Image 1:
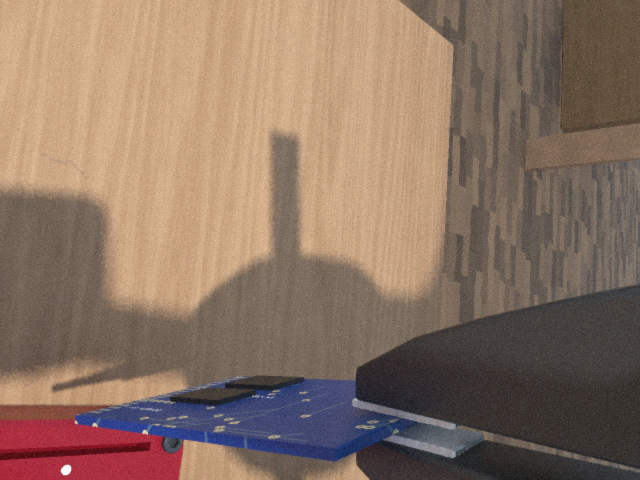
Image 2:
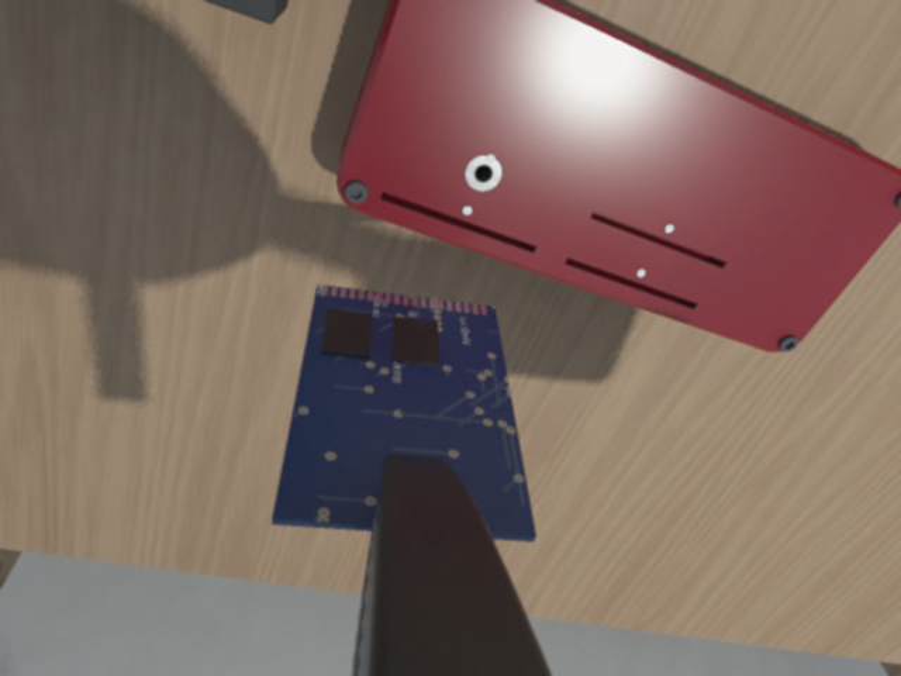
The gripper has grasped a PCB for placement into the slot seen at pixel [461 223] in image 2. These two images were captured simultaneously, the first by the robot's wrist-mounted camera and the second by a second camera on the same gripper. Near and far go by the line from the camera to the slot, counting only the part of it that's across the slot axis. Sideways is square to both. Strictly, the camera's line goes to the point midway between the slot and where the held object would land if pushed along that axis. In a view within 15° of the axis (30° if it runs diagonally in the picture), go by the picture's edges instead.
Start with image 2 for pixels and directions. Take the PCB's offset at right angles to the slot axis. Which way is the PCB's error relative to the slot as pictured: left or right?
Left

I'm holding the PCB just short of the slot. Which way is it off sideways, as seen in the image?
Left.

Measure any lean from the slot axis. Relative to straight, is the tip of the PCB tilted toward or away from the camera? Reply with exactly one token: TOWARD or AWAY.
TOWARD

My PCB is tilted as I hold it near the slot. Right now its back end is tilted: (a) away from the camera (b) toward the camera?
a

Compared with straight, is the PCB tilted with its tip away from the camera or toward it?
It's tilted with its tip toward the camera.

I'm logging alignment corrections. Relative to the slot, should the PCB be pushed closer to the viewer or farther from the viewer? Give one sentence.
It should be pushed closer to the viewer.

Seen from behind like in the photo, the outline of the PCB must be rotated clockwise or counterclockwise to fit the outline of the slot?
clockwise

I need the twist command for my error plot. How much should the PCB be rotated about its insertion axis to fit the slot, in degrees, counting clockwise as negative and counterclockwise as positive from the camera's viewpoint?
-12.0°

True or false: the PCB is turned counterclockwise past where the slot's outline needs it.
True

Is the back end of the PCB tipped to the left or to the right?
left
